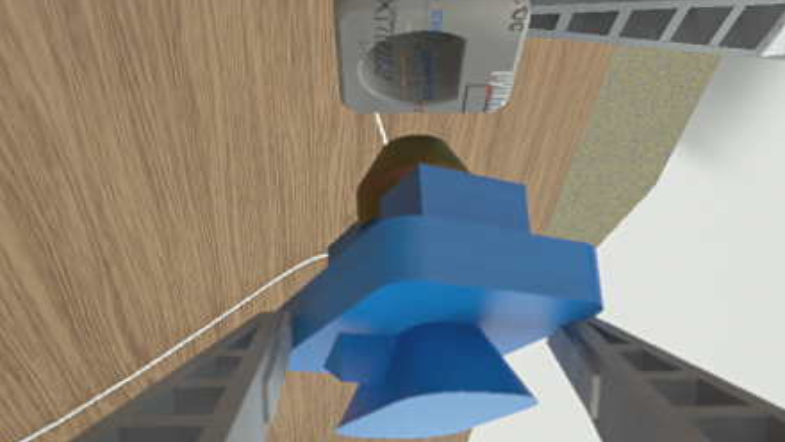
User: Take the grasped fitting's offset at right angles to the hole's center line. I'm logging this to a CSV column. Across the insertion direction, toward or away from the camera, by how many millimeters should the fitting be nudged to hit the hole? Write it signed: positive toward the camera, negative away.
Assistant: 1.1
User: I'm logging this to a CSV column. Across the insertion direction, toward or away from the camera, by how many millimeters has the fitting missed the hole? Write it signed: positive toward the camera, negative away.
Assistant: -1.1
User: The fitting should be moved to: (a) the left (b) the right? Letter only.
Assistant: b
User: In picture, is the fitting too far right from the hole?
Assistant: No
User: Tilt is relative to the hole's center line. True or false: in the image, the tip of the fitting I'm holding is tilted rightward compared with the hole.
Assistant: False
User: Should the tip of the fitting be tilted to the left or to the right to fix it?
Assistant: The tip should be tilted to the right.
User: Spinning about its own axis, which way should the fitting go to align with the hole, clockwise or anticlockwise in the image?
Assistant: It should go anticlockwise.
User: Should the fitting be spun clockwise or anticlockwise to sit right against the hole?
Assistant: anticlockwise
